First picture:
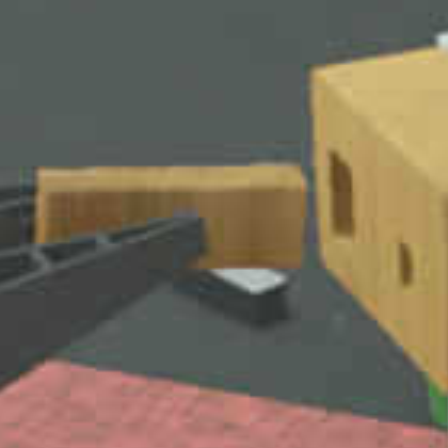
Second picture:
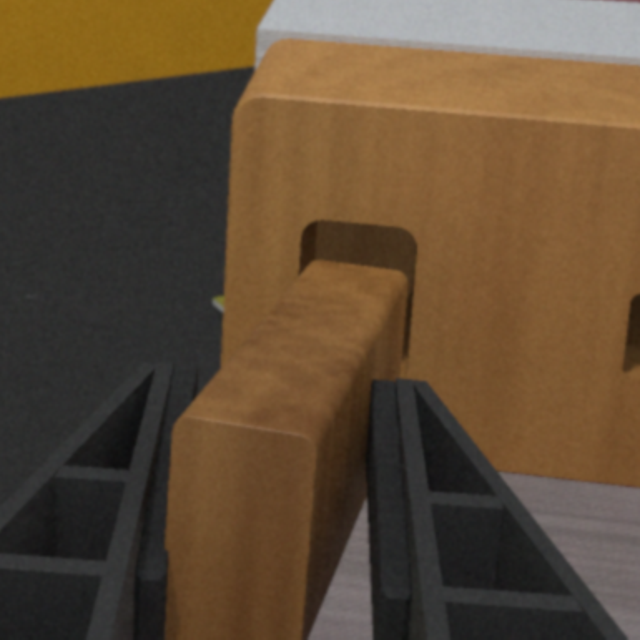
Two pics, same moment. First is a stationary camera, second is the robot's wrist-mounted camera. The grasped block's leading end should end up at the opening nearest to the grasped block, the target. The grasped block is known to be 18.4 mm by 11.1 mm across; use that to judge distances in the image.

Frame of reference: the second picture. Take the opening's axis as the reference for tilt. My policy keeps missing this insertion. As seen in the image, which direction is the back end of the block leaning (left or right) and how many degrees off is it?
Left, 7 degrees
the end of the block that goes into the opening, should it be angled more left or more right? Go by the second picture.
left
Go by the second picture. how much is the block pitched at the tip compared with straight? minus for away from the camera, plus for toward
-7°
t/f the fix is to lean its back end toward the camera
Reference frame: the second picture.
false
